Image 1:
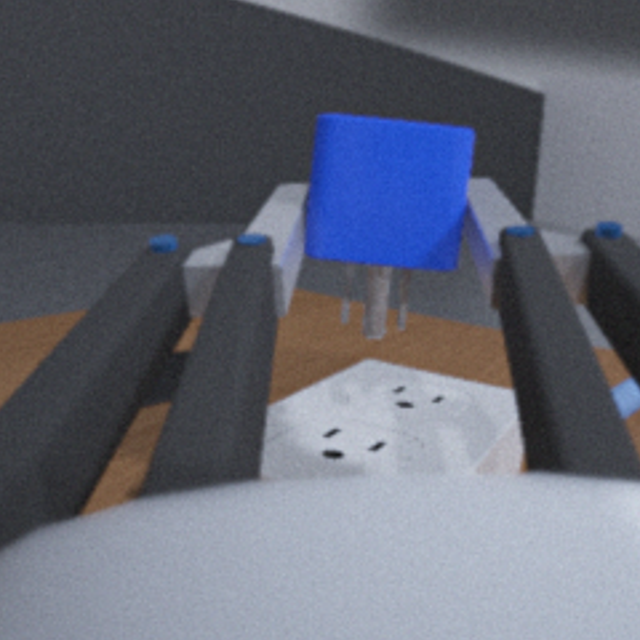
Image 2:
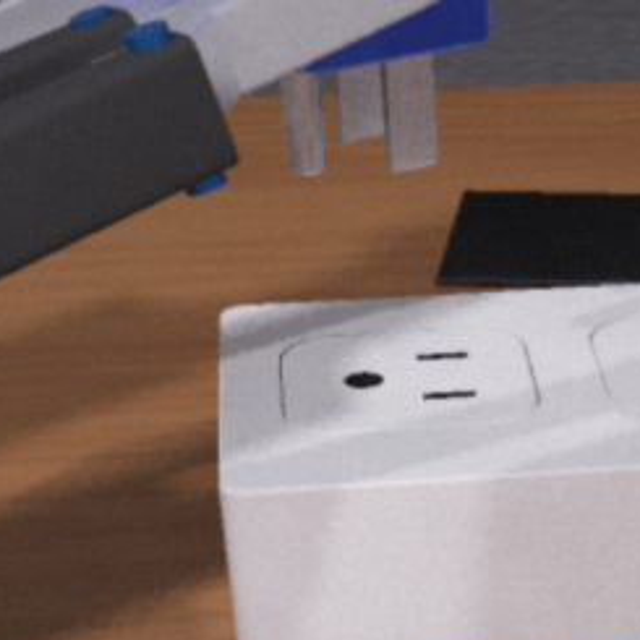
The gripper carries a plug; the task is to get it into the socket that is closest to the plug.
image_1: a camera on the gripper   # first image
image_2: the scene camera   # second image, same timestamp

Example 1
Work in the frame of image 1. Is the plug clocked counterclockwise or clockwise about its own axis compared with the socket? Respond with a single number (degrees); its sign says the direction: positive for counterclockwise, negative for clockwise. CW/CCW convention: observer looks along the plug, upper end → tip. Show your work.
Across its tip, its midline runs from (340, 326) to (405, 332)
Matched to the socket, that would run from (344, 323) to (402, 335)
So it's rolled about 26° counterclockwise
Answer: 26
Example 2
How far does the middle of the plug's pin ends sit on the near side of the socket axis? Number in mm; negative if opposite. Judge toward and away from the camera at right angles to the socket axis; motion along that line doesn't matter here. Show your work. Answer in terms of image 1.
Image 1: tip at (372, 329), socket at (344, 446)
Image 2: tip at (350, 160), socket at (407, 377)
Let g be the gap along the axis, d the offset away from image 1's camera, and s the offset to the right in image 1
s ≈ 3.5 mm
In image 1 it looks 26.0 mm out along the axis: 0.91 g + 0.41 d = 26.0
In image 2 it looks -5.4 mm across the axis (right is positive): 0.89 d + 0.45 s = -5.4
Solving: g = 32.1 mm, d = -7.8 mm
Answer: 7.8
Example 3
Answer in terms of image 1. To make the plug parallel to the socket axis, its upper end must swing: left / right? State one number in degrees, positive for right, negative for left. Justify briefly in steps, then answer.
Tip at (372, 329)
30 mm back along its center line: (387, 192)
If it were straight, that would be at (387, 192)
The difference has a component of 0.0 px right
At about 4.7 px/mm, that's 0.0 / 4.7 = 0.0 mm
Its upper end leans asin(0.0 / 30) = 0° that way
Answer: 0
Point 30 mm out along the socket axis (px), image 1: (357, 327)
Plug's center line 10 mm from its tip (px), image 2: (344, 79)
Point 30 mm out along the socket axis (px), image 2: (394, 157)
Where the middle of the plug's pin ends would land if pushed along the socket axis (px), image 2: (367, 400)
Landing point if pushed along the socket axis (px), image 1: (358, 461)
